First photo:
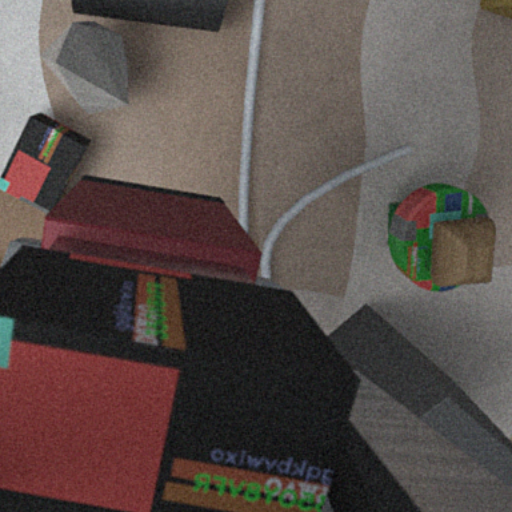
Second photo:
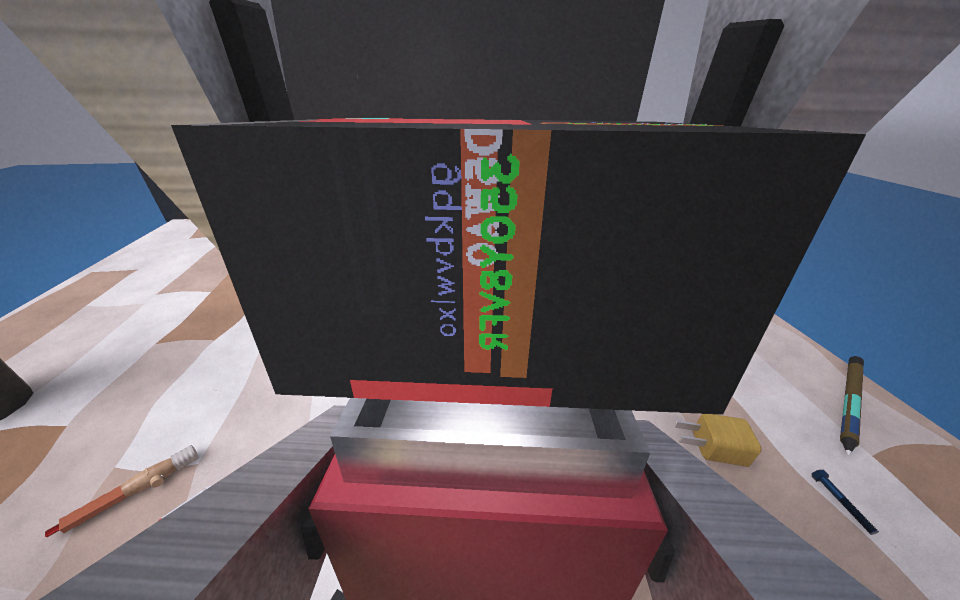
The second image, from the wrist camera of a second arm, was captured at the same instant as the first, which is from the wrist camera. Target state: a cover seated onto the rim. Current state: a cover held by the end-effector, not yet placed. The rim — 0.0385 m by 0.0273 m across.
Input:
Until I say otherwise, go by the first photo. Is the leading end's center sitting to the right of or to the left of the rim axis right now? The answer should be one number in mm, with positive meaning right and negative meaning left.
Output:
1

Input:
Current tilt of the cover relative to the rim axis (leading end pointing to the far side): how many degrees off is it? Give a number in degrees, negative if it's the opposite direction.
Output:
0

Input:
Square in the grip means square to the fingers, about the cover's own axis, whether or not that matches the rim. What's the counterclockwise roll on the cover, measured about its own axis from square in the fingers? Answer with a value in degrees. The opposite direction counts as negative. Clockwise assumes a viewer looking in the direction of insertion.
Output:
-7
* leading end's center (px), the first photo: (140, 357)
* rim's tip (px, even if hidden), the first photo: (138, 333)
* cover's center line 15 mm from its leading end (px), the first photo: (137, 416)
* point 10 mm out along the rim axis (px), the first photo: (136, 362)
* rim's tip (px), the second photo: (490, 368)
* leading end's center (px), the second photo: (495, 317)
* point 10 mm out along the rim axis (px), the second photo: (492, 313)
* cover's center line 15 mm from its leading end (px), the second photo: (499, 213)
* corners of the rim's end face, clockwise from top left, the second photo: (392, 317), (593, 325), (650, 452), (329, 436)
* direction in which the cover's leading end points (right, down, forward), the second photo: [-0.01, 0.87, 0.49]
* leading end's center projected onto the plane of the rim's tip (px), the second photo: (493, 367)
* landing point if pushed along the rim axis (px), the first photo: (141, 331)

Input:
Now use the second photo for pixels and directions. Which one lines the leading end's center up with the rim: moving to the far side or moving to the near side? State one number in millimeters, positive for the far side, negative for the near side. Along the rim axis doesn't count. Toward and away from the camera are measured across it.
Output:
0
